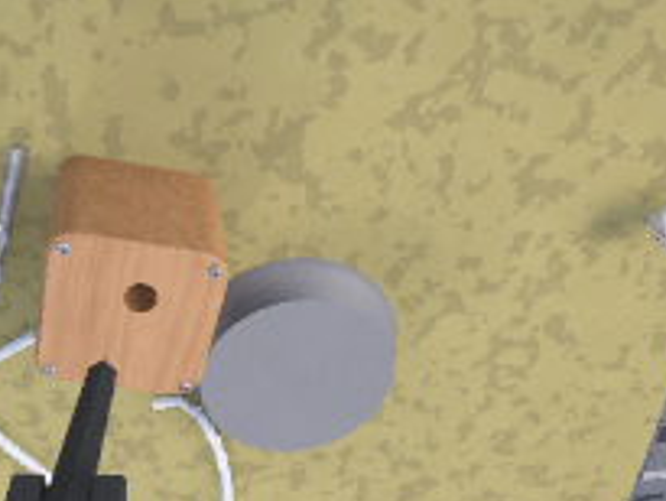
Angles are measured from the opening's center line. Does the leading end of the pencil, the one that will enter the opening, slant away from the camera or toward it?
away

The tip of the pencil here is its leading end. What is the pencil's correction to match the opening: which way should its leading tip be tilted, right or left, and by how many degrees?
Left, 3 degrees

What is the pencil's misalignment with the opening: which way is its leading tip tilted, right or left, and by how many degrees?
Right, 3 degrees

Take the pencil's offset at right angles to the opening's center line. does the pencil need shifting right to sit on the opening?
yes

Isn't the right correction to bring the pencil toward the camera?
No

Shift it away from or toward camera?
Away
